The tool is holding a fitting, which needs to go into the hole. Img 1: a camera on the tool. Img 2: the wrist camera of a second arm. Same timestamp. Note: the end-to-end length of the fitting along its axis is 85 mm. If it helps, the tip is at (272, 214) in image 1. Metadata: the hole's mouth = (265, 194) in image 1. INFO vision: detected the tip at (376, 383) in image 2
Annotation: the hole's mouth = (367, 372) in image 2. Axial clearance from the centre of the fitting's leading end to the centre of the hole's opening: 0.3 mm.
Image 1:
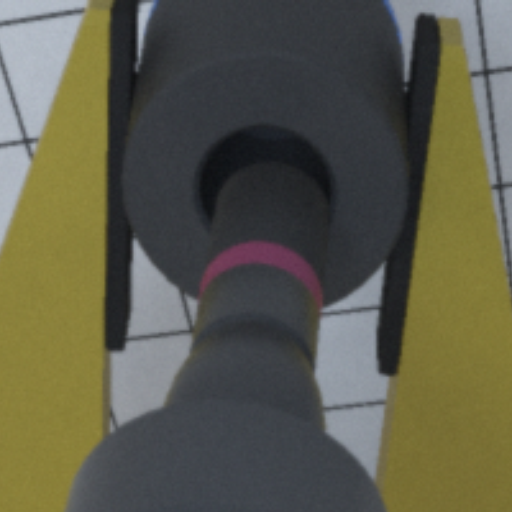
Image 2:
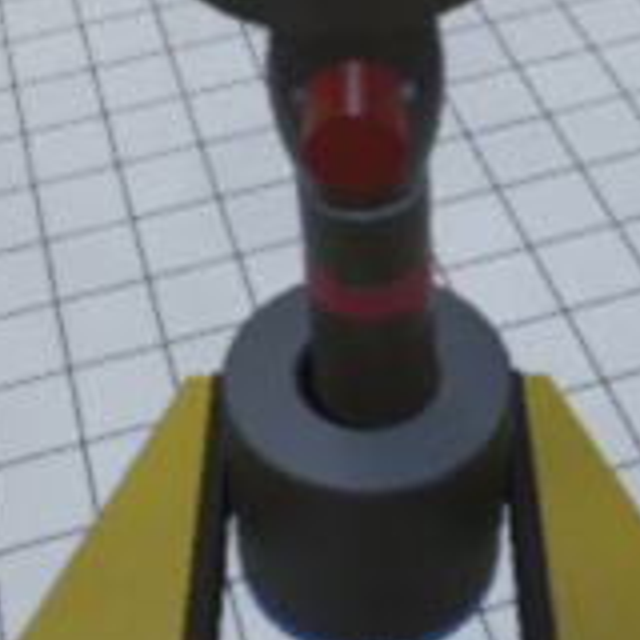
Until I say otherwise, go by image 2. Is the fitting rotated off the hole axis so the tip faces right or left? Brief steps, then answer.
Tip at (376, 383)
30 mm back along its center line: (357, 101)
If it were straight, that would be at (375, 101)
The difference has a component of 18.0 px left
At about 14.31 px/mm, that's 18.0 / 14.31 = 1.3 mm
Its back end leans asin(1.3 / 30) = 2° that way, so its tip points right
Answer: Right
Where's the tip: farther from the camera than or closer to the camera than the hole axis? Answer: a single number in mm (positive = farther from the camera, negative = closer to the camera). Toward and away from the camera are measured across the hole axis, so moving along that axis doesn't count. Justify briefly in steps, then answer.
Image 2: tip at (376, 383), hole at (367, 372)
Image 1: tip at (272, 214), hole at (265, 194)
Let g be the gap along the axis, d the offset away from image 2's camera, and s the offset to the right in image 2
s ≈ 0.8 mm
In image 2 it looks -0.9 mm out along the axis: 0.65 g + 0.76 d = -0.9
In image 1 it looks 1.5 mm out along the axis: 0.48 g - 0.88 d + 0.02 s = 1.5
Solving: g = 0.4 mm, d = -1.5 mm
Answer: -1.5
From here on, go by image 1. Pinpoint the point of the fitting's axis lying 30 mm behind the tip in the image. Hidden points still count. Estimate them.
(244, 419)
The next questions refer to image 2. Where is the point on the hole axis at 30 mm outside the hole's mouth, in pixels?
(364, 91)
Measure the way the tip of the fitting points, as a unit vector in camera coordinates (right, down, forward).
[0.05, 0.77, 0.64]
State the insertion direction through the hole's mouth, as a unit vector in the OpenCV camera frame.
[0.01, 0.77, 0.64]
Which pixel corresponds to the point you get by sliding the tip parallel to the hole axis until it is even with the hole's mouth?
(376, 386)
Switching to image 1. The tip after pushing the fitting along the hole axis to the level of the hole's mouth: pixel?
(272, 212)
